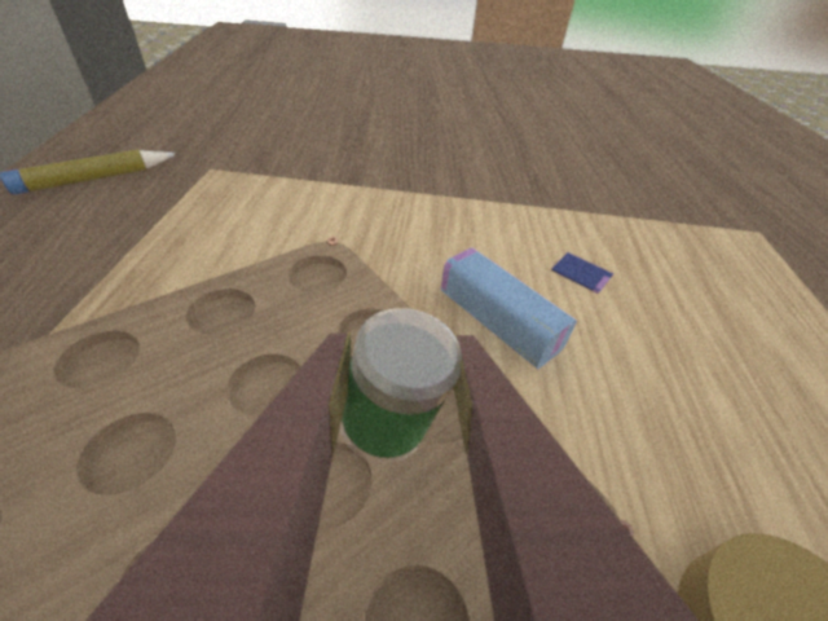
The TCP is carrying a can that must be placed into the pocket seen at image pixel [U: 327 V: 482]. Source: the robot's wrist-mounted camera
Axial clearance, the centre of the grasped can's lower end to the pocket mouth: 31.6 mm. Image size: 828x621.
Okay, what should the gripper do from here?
Swing the can's upper end 8 deg left and 7 deg to the far side, pivoting on its lower end. Shift the can 19.1 mm left and 2.1 mm to the near side. Then push it straight in.

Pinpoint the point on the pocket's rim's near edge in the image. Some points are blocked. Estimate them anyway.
(328, 529)

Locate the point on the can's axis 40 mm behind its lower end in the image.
(409, 353)

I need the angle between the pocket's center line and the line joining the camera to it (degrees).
24 deg

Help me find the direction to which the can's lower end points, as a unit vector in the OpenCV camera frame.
[-0.23, 0.64, 0.74]

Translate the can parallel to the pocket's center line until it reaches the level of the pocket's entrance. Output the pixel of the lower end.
(381, 468)

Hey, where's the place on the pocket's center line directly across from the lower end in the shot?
(319, 437)
